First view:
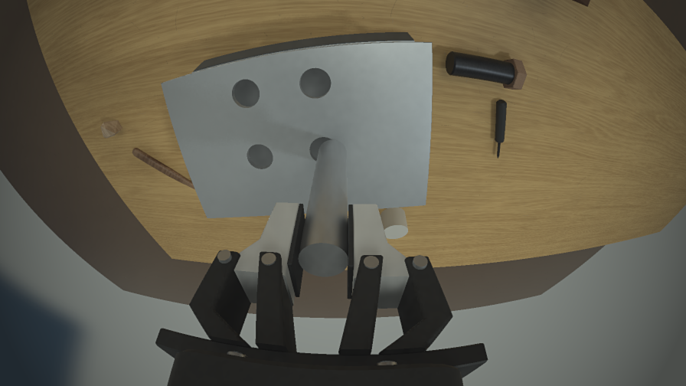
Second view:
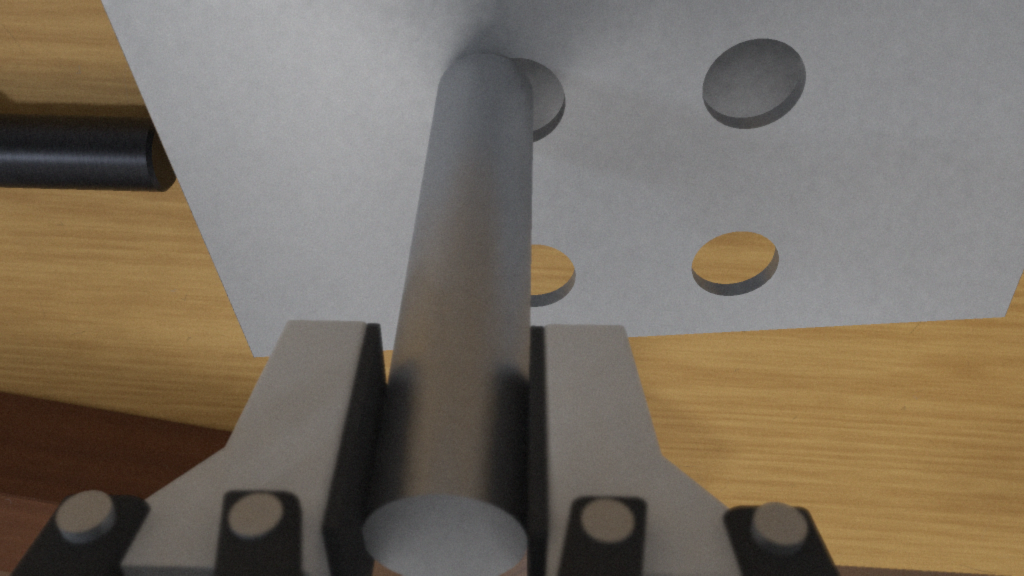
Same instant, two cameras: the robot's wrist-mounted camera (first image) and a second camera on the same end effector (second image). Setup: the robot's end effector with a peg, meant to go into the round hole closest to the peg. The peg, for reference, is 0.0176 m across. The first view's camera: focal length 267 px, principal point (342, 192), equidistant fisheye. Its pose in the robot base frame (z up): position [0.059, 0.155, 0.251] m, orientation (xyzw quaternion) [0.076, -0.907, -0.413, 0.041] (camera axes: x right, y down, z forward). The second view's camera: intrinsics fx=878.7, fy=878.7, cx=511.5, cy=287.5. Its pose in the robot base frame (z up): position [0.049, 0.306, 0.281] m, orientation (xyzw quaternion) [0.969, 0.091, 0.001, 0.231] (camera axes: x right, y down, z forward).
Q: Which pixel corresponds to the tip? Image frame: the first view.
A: (332, 152)
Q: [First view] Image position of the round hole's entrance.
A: (323, 150)
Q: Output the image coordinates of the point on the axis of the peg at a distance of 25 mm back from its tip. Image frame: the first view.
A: (330, 171)
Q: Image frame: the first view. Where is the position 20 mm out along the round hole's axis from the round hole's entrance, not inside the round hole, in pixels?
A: (321, 164)
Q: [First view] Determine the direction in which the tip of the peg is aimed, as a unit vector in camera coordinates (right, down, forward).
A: [0.00, -0.54, 0.84]
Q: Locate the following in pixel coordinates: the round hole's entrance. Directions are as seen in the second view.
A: (515, 103)
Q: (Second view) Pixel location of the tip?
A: (485, 97)
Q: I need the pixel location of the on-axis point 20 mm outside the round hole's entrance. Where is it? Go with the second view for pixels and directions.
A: (514, 166)
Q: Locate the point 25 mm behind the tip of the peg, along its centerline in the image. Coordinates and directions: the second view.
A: (478, 178)
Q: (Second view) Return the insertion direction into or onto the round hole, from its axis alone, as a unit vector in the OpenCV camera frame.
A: [0.01, -0.68, 0.73]
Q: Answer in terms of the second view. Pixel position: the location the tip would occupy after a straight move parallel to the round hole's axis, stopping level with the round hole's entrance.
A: (485, 96)
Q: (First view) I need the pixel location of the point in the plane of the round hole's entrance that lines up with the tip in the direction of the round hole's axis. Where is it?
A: (332, 152)
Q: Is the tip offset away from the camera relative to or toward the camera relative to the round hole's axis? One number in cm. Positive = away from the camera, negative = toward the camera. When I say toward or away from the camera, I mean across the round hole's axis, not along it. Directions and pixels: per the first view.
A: 0.0
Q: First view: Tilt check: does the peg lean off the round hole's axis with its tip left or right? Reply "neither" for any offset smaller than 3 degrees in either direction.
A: neither
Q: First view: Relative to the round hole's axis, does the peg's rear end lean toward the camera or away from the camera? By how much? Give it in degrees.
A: 0.2 degrees toward
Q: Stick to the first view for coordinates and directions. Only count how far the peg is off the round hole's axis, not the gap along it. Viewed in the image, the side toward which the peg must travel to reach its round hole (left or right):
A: Left
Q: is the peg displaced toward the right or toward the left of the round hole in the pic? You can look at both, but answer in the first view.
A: toward the right
